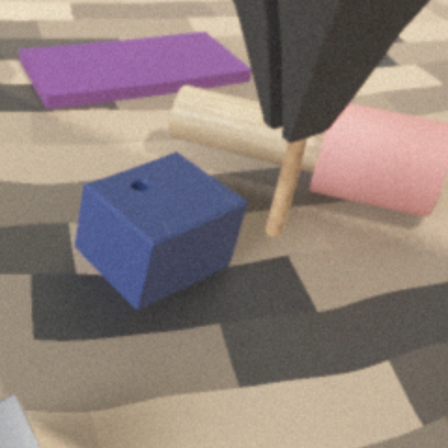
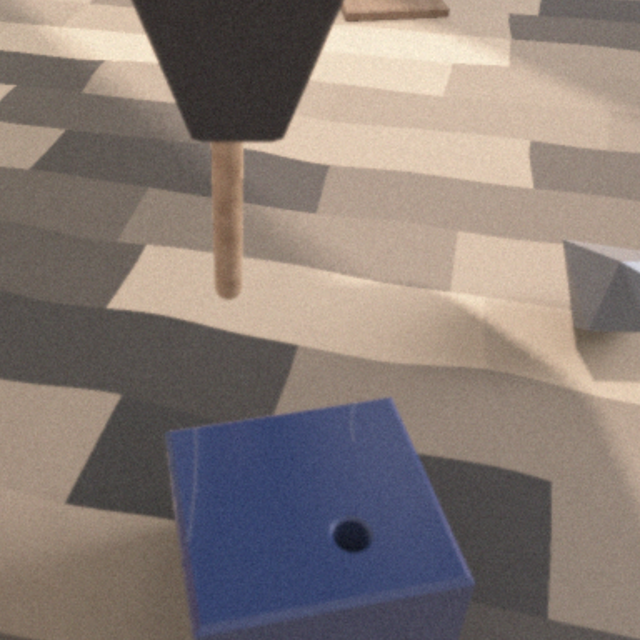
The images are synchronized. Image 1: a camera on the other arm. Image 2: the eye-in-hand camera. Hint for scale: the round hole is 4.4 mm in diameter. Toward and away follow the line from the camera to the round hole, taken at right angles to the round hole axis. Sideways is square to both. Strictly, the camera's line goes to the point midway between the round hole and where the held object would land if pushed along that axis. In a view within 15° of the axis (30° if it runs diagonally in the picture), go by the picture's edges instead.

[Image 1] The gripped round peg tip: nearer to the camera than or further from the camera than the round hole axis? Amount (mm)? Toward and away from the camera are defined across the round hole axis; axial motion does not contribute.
19 mm nearer
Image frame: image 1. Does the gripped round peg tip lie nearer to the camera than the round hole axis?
Yes
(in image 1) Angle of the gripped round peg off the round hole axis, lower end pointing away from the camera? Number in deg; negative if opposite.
1
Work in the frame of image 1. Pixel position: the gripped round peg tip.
(272, 235)
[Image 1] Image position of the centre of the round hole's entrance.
(140, 185)
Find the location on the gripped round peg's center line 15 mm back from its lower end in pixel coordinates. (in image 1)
(287, 180)
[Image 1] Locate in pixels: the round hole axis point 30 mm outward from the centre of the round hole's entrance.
(157, 82)
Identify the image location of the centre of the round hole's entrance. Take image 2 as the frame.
(351, 534)
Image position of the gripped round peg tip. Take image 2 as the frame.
(228, 296)
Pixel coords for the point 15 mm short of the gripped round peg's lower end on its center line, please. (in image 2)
(227, 212)
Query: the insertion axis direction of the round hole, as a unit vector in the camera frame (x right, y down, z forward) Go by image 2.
[0.02, 0.78, 0.63]
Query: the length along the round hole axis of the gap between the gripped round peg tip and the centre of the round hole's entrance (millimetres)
6
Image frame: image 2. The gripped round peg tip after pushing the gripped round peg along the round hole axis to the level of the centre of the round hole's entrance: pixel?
(229, 326)
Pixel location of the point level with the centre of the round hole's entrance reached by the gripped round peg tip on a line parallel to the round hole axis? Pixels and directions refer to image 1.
(266, 255)
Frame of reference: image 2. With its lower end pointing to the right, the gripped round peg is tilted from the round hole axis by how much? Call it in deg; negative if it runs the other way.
-1
